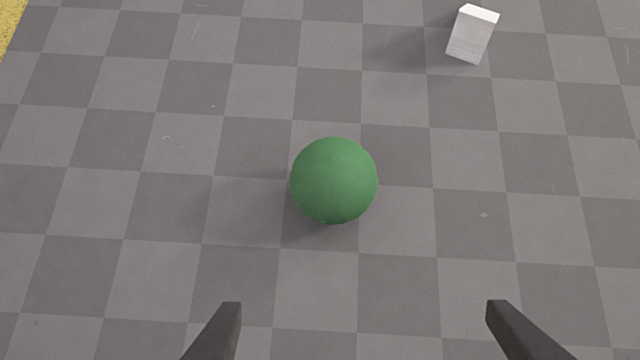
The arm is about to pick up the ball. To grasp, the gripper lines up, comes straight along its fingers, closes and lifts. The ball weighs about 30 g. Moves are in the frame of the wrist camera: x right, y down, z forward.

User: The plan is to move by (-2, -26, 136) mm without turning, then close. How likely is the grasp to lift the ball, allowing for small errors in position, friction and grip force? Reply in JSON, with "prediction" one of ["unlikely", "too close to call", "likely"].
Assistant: {"prediction": "too close to call"}

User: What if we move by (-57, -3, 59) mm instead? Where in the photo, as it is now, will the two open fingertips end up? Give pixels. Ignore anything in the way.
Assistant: (110, 263) and (280, 262)

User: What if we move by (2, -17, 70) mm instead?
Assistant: (275, 222) and (435, 221)

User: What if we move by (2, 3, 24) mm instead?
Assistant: (261, 300) and (468, 298)

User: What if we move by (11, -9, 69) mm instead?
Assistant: (298, 243) and (459, 242)

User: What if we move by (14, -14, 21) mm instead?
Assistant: (300, 244) and (510, 243)

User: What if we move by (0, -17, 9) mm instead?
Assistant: (246, 241) and (475, 240)

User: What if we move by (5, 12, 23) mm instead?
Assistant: (268, 332) and (476, 330)
